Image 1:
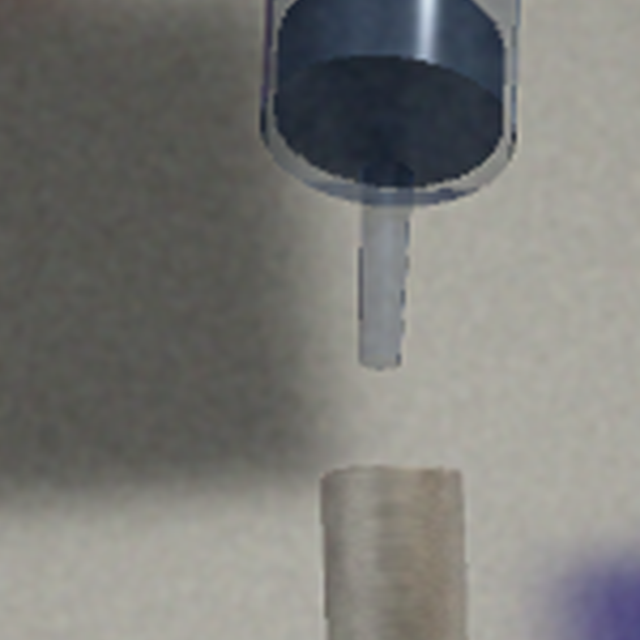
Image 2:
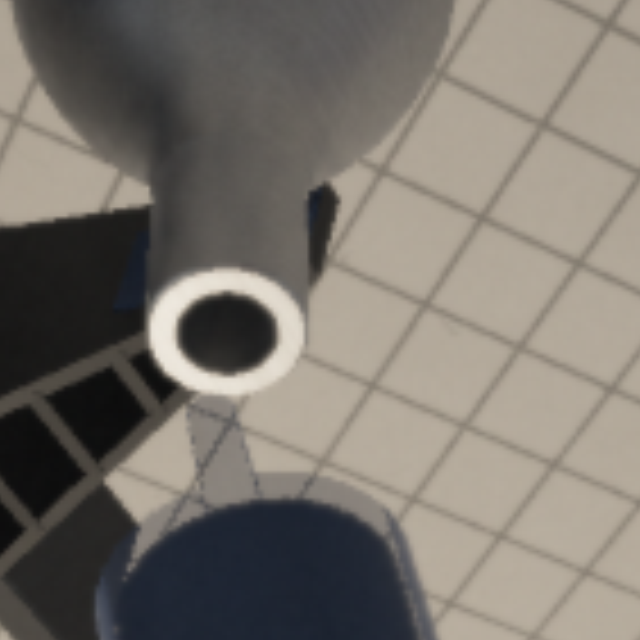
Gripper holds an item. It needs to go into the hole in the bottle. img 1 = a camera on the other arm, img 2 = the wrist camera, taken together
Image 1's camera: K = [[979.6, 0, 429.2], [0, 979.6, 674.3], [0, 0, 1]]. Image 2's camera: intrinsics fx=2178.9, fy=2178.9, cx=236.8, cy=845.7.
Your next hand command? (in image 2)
Swing the item's back end 10° left, pivoting on its tip. Then slide it straight in.
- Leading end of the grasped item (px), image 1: (379, 362)
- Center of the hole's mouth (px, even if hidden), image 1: (391, 472)
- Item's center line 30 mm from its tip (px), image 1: (393, 20)
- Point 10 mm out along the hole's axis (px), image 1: (386, 353)
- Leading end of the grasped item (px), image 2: (210, 411)
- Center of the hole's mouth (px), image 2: (227, 334)
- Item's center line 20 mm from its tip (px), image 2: (257, 602)
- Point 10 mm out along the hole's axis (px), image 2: (225, 421)
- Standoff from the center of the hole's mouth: 9.1 mm
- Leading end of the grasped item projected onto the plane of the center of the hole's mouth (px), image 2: (212, 332)
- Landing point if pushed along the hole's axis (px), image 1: (383, 471)

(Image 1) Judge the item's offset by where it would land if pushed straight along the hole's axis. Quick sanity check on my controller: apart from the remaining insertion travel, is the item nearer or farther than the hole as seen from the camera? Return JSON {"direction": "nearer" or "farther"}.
{"direction": "nearer"}

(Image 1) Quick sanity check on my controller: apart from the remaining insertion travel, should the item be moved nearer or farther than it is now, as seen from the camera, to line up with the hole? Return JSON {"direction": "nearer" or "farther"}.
{"direction": "farther"}
